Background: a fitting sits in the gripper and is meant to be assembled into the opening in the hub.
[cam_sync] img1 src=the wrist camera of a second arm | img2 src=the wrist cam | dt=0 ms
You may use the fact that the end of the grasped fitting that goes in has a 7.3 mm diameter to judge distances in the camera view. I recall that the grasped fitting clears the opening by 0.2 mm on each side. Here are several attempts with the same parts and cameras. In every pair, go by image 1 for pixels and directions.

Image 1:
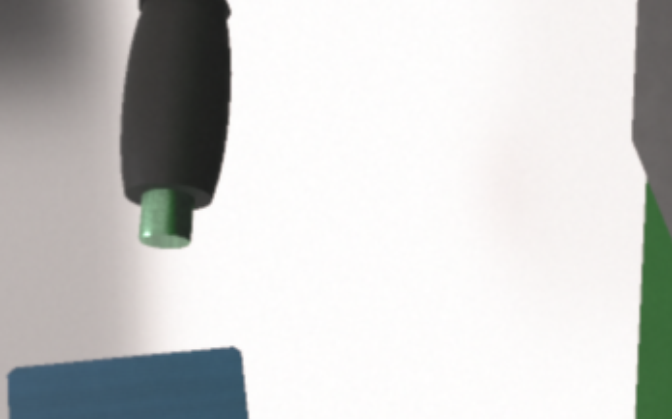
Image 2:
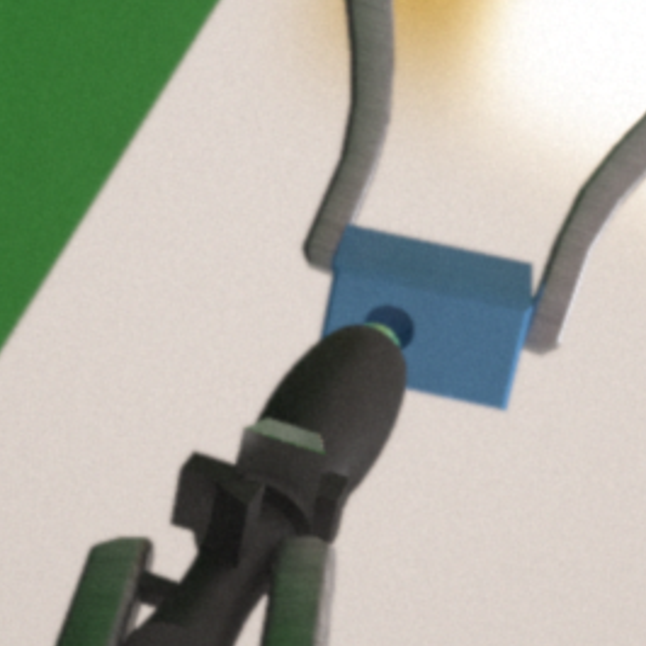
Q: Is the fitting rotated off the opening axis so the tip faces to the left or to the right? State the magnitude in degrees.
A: Left, 9.5°
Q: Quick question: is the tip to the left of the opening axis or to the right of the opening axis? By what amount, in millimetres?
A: Right, 1.3 mm
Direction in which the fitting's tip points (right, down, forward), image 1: [-0.05, 0.92, -0.38]

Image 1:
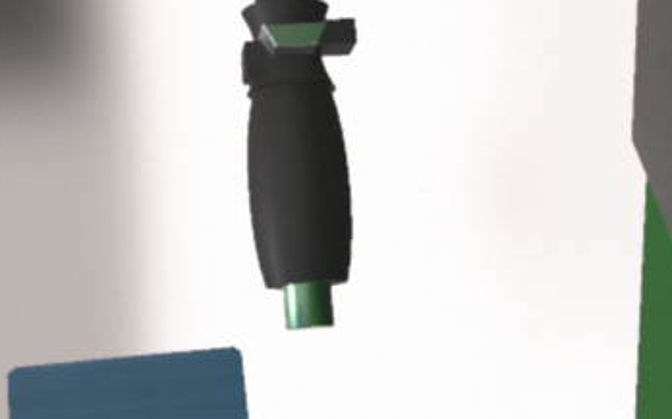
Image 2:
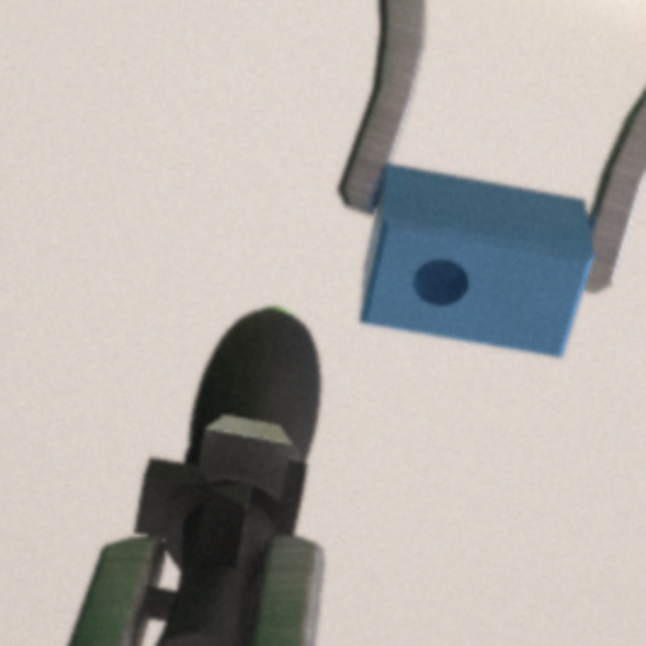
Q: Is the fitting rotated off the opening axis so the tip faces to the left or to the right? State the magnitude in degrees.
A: Left, 2.4°
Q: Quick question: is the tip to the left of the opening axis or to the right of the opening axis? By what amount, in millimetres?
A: Right, 20.5 mm
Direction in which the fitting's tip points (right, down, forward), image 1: [0.07, 0.97, -0.23]

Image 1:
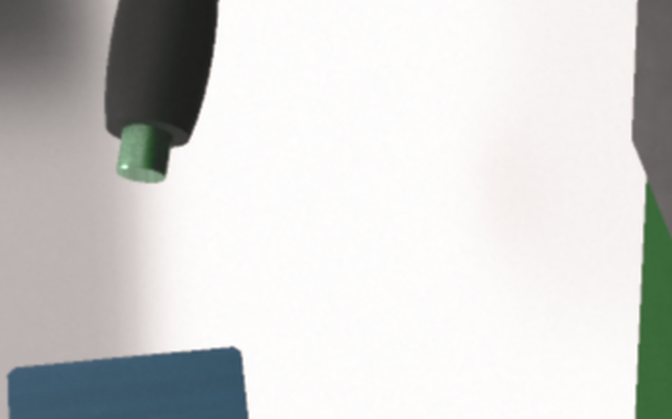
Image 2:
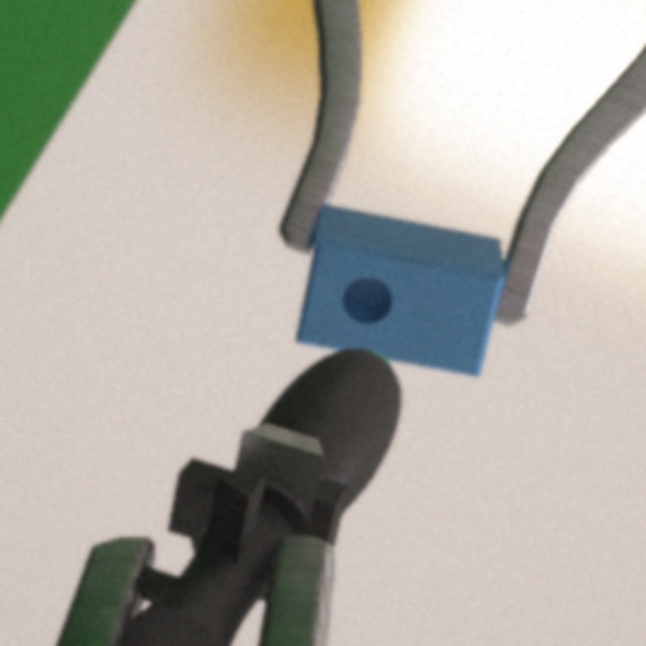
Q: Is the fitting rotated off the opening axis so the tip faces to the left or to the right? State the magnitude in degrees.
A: Left, 13.4°
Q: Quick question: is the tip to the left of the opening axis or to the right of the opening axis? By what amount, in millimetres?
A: Left, 1.2 mm
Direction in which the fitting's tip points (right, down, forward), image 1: [-0.12, 0.93, -0.35]

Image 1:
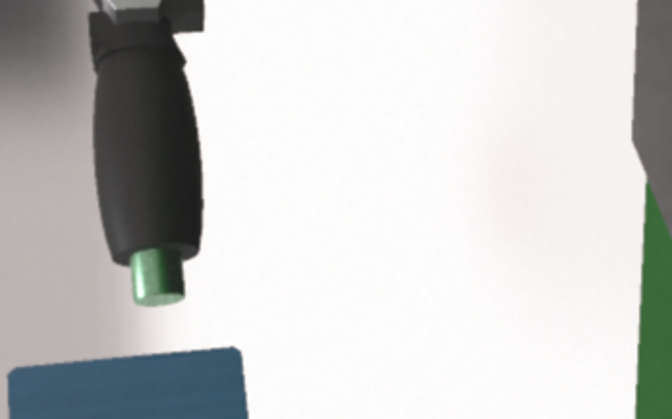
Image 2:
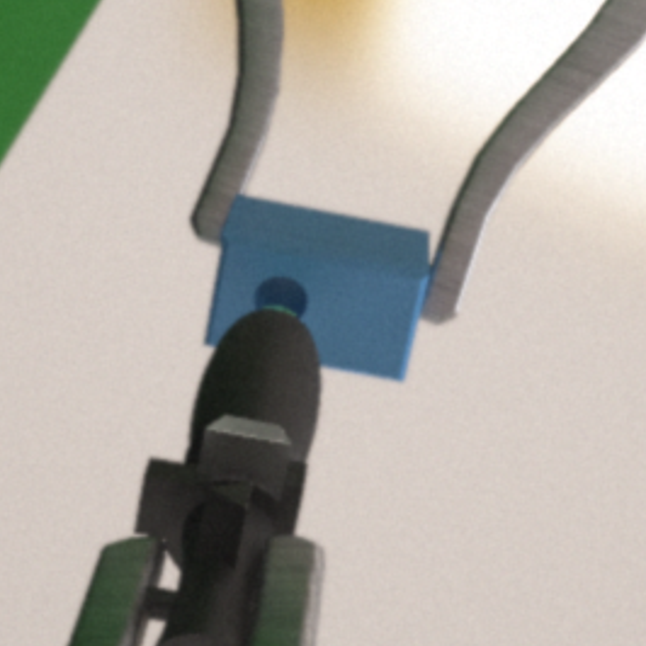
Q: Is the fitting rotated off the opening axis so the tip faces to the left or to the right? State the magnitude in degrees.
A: 0.0°
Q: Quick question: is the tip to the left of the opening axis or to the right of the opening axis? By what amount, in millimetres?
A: 0.0 mm
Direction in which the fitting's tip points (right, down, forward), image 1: [0.11, 0.92, -0.36]

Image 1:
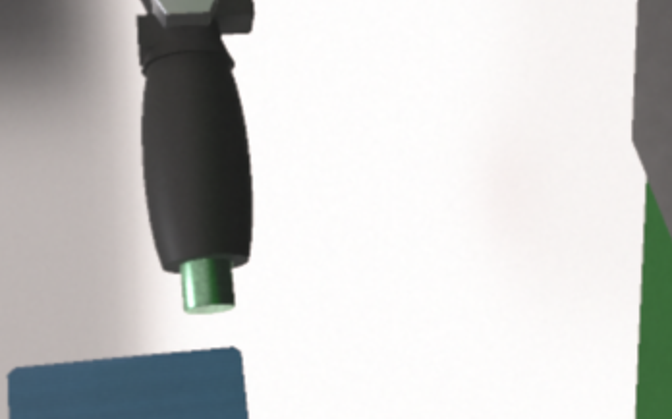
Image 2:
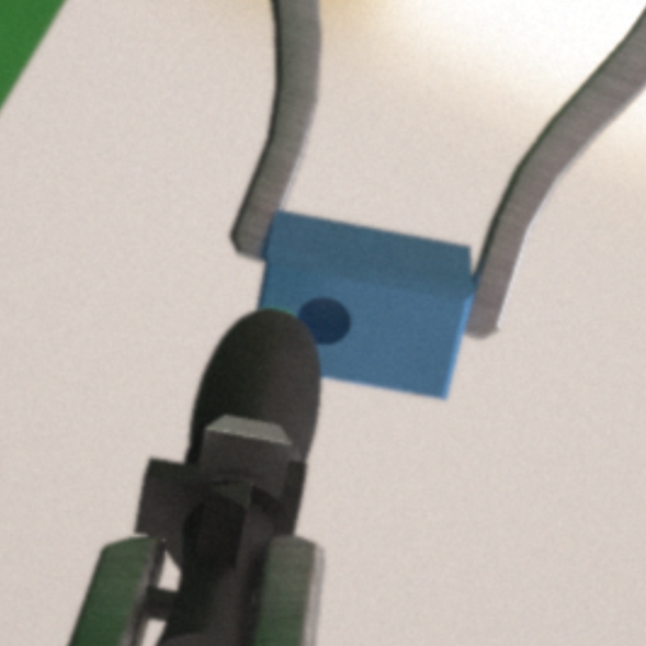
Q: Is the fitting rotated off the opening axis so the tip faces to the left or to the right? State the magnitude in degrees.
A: Left, 0.6°
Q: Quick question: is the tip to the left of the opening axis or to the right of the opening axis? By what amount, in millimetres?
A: Right, 6.6 mm
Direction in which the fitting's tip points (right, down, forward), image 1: [0.10, 0.94, -0.33]
